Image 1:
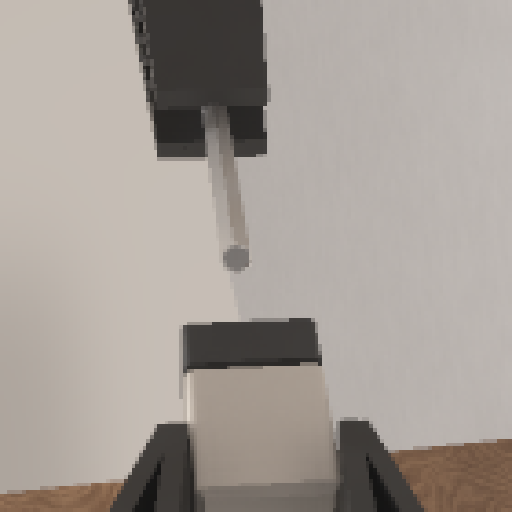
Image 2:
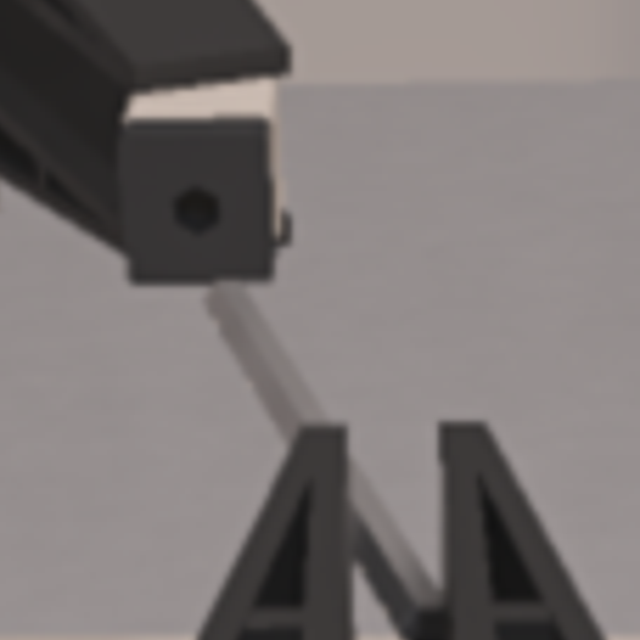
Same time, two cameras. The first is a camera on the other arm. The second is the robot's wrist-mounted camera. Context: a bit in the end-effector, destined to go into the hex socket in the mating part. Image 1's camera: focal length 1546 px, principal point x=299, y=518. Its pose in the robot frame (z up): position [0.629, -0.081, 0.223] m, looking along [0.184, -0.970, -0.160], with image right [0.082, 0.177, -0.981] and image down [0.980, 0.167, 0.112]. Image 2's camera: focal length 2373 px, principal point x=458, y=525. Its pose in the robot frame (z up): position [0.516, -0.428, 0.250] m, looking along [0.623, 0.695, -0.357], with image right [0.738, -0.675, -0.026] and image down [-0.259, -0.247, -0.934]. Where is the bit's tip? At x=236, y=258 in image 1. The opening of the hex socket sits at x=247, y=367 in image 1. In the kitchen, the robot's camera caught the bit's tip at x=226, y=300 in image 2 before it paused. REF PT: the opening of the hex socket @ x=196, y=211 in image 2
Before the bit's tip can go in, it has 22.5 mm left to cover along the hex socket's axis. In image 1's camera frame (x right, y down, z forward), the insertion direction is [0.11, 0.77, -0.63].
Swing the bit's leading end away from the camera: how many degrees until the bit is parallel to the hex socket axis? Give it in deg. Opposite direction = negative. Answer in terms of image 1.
15.2

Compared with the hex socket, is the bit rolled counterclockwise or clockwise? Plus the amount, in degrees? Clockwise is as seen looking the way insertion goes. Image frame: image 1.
Unclear from this view: probably between 17.0° counterclockwise and 47.0° counterclockwise. I'd look again from closer, or from another side.
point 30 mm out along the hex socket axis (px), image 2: x=172, y=324
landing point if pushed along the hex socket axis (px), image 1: x=253, y=391
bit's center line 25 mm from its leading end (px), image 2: x=295, y=413
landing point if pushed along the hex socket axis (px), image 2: x=239, y=217

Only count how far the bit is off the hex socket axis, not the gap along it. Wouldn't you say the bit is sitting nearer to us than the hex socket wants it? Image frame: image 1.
No

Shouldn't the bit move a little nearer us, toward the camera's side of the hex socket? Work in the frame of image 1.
Yes
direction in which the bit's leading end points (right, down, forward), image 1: [0.10, 0.58, -0.81]
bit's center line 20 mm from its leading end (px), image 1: x=226, y=191
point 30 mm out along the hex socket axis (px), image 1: x=225, y=193

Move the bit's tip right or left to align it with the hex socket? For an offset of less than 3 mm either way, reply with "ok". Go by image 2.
left

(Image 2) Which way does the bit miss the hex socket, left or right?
right
